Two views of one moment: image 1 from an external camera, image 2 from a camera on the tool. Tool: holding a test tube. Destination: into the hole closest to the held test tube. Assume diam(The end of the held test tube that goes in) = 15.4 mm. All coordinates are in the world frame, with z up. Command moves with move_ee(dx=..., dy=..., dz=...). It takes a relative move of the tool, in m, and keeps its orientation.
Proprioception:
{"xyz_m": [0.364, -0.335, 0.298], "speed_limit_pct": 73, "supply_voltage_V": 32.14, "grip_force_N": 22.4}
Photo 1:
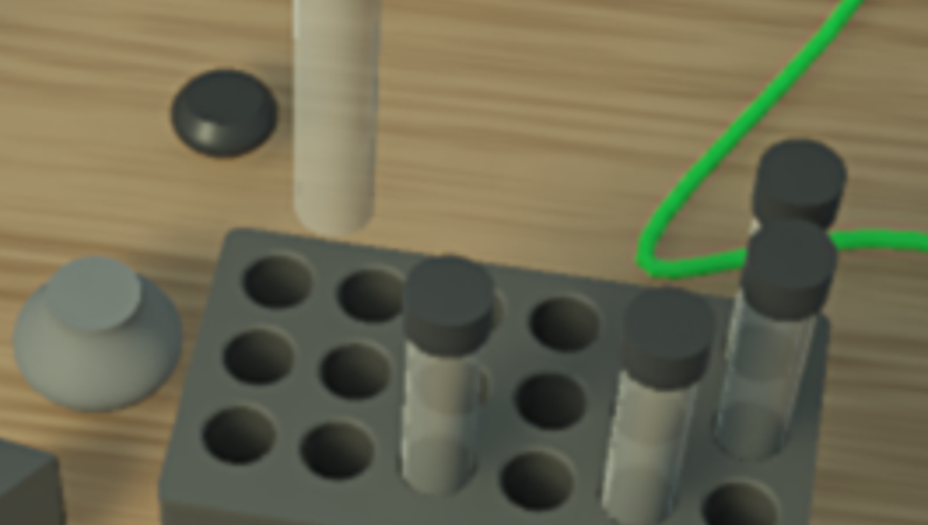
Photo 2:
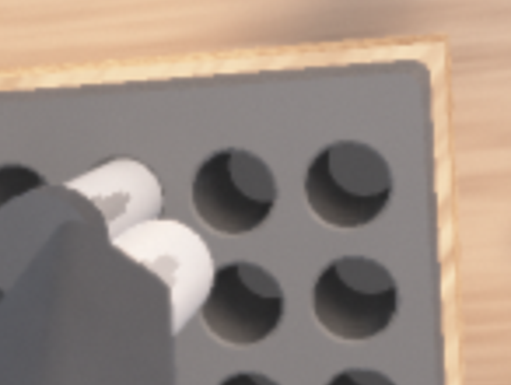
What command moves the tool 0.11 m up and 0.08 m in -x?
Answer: move_ee(dx=-0.080, dy=0.000, dz=0.110)
